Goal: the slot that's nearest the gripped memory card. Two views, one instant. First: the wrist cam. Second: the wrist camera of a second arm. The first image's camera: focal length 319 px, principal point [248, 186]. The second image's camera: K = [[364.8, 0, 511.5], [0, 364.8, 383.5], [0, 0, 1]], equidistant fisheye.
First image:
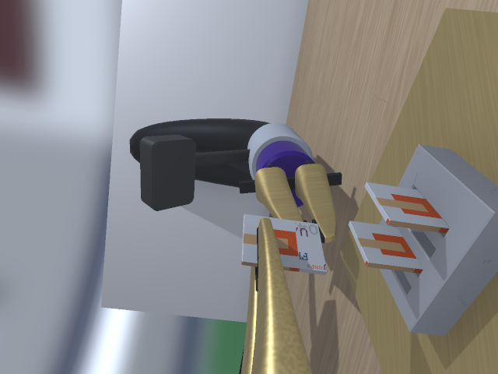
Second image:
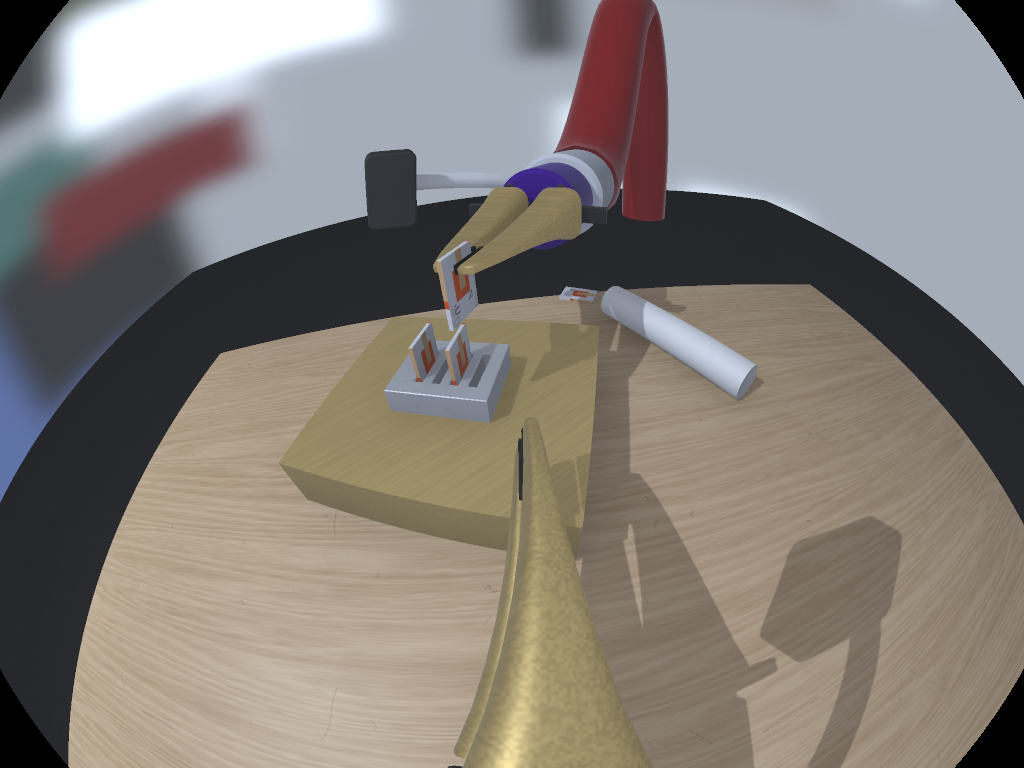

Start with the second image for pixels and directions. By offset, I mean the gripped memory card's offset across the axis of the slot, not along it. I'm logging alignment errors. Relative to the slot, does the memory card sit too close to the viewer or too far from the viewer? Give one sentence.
It sits too close to the viewer.
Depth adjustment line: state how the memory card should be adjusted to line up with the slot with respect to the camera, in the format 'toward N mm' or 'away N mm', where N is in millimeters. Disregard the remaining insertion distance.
away 1.2 mm
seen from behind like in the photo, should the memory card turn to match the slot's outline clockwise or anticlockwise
anticlockwise
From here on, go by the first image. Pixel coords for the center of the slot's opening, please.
[394, 265]
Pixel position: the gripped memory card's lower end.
[321, 247]
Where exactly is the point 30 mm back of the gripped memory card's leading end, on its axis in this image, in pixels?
[247, 238]
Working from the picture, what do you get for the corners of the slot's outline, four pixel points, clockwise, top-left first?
[384, 240], [410, 287], [405, 294], [380, 247]
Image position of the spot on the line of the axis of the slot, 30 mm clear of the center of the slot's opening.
[323, 256]
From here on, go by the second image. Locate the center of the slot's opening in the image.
[479, 369]
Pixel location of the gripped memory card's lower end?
[464, 317]
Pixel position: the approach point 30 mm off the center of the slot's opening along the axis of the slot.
[471, 316]
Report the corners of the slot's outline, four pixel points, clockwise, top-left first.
[483, 353], [490, 354], [476, 386], [467, 385]
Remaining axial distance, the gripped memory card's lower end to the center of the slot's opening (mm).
30.9 mm
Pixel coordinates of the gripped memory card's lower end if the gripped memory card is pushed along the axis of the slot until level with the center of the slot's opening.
[474, 371]
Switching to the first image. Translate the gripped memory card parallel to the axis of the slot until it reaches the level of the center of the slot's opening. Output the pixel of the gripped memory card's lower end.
[394, 257]
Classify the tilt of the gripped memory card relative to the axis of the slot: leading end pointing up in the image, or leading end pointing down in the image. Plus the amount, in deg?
0 degrees
